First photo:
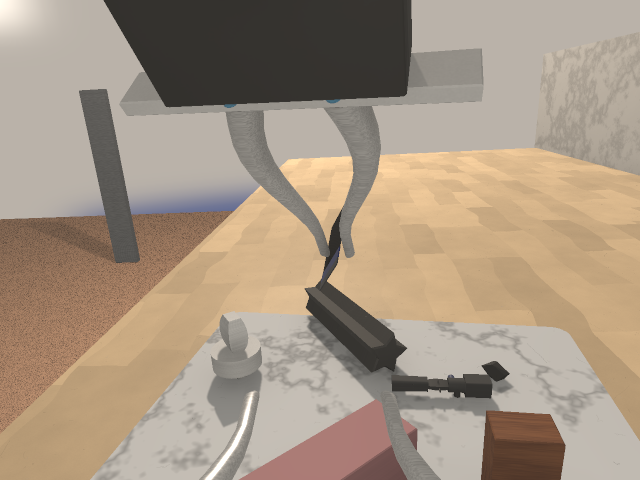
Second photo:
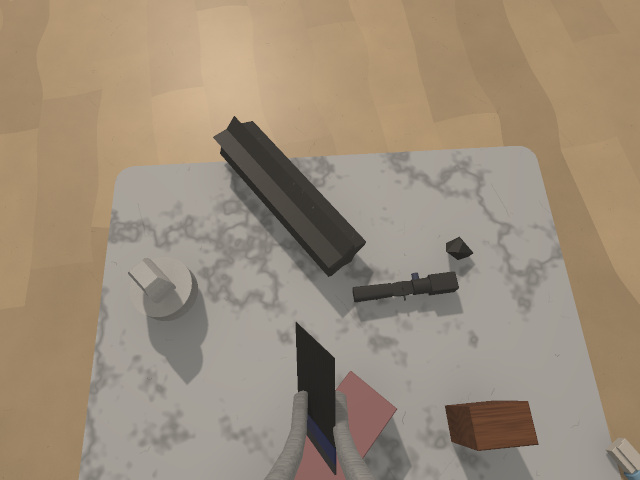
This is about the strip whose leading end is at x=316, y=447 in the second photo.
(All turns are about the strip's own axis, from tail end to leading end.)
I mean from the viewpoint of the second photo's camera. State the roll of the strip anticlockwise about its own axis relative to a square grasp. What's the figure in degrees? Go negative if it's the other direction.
27
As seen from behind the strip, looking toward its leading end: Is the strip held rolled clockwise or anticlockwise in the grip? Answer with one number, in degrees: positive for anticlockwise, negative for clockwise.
27
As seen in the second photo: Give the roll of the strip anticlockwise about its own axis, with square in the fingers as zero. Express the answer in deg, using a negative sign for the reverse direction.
27
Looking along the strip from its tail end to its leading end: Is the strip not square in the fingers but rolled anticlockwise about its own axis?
Yes
